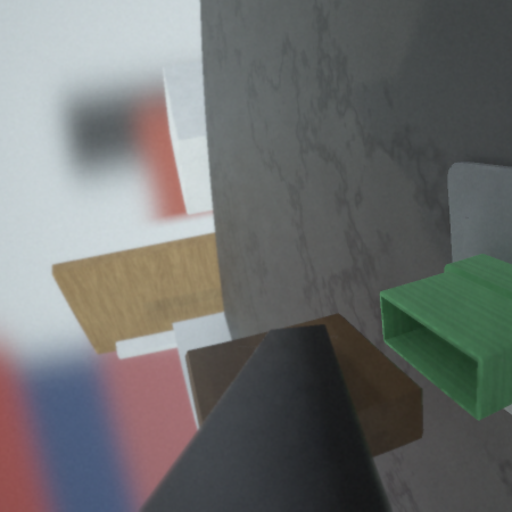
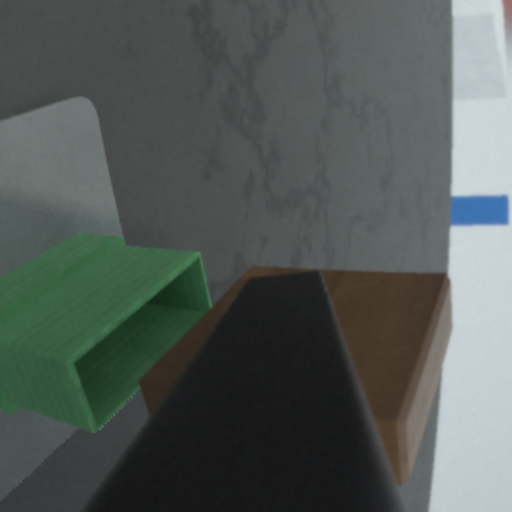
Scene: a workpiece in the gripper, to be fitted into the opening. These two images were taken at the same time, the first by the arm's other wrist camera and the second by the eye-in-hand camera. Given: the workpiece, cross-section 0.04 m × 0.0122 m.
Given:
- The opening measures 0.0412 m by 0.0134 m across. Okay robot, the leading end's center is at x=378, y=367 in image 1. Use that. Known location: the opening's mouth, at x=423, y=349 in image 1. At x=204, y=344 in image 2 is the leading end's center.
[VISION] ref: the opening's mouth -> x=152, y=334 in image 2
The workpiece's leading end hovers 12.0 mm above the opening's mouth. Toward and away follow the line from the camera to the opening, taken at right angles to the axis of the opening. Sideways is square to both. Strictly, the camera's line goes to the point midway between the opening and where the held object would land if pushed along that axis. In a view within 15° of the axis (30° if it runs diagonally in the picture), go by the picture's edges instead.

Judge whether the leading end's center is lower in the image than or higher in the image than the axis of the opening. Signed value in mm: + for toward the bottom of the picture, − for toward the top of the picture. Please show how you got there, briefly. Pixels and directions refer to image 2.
Leading end at x=204, y=344, opening at x=152, y=334
Gap along the axis ≈ 12.0 mm
Pushed straight in, it lands at x=150, y=335
Its miss has a component of 0.9 px toward the bottom of the picture
Scale that way ≈ 5.23 px/mm
Offset = 0.9 / 5.23 = 0.2 mm
=> +0.2

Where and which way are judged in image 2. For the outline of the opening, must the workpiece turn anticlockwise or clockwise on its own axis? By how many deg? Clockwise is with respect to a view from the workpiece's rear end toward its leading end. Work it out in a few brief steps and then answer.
Across its leading end, its midline runs from x=199, y=319 to x=210, y=367
Matched to the opening, that would run from x=199, y=319 to x=210, y=367
So it's rolled about 0°
=> 0 degrees

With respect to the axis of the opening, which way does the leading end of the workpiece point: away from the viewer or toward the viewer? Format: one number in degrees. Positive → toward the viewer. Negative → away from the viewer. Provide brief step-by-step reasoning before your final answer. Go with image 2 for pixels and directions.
Leading end at x=204, y=344
30 mm back along its center line: x=369, y=362
If it were straight, that would be at x=369, y=362
The difference has a component of 0.1 px away from the viewer
At about 1.66 px/mm, that's 0.1 / 1.66 = 0.1 mm
Its rear end leans asin(0.1 / 30) = 0° that way
=> 0

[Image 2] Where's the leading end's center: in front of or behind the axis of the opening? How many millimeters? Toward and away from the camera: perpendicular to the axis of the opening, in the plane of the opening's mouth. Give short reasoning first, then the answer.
Image 2: leading end at x=204, y=344, opening at x=152, y=334
Image 1: leading end at x=378, y=367, opening at x=423, y=349
Let g be the gap along the axis, d the offset away from image 2's camera, and s the offset downward in image 2
s ≈ 0.2 mm
In image 2 it looks 9.4 mm out along the axis: 0.81 g + 0.58 d = 9.4
In image 1 it looks 0.5 mm across the axis (down is positive): -0.95 d - 0.32 s = 0.5
Solving: g = 12.0 mm, d = -0.6 mm
=> 0.6 mm in front

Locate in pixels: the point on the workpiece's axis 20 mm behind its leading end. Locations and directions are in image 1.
x=293, y=394

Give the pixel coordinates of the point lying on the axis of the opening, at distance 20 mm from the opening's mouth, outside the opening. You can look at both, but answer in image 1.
x=344, y=376

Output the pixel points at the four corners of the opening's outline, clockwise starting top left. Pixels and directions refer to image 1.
x=381, y=295, x=477, y=362, x=475, y=415, x=384, y=340

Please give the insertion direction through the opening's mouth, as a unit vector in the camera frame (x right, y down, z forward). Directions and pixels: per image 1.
[0.93, -0.18, 0.31]

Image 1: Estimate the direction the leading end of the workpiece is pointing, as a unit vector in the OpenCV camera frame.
[0.93, -0.18, 0.31]

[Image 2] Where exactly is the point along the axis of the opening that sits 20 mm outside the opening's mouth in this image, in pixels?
x=246, y=349

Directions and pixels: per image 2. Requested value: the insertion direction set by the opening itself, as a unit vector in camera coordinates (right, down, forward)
[-0.93, 0.05, 0.36]

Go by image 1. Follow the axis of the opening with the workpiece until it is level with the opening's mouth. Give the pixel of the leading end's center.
x=424, y=351
